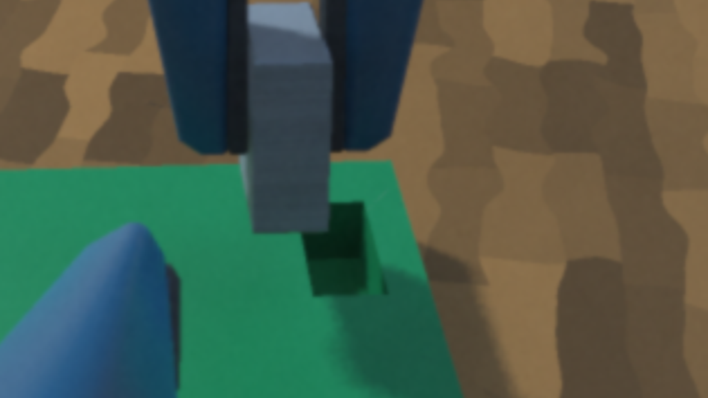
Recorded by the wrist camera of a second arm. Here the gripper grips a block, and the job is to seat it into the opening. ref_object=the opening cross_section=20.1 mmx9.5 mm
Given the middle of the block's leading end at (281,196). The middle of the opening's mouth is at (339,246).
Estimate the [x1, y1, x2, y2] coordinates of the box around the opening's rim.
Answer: [294, 201, 388, 296]

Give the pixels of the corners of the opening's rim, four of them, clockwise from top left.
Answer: (294,203), (364,201), (388,294), (312,296)

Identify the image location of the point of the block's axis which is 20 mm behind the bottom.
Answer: (283,44)

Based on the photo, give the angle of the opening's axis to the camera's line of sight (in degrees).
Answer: 53.9 degrees

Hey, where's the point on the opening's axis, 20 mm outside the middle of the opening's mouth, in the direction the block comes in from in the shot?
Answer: (347,114)

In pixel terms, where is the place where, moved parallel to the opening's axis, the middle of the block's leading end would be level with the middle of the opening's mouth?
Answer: (278,274)

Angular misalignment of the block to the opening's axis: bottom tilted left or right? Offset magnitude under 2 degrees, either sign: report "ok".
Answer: ok

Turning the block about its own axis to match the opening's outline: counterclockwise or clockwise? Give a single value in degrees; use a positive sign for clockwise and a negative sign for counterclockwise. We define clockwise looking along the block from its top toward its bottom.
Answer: 0.0

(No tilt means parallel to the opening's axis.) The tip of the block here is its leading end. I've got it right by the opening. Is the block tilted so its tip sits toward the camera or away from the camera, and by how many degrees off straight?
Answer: Tip toward the camera, 7.5°

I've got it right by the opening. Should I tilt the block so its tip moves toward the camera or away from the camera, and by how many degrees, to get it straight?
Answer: Tip away from the camera, 7.5°

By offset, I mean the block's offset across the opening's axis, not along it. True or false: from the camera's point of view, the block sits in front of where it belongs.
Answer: True

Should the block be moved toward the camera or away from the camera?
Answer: away from the camera
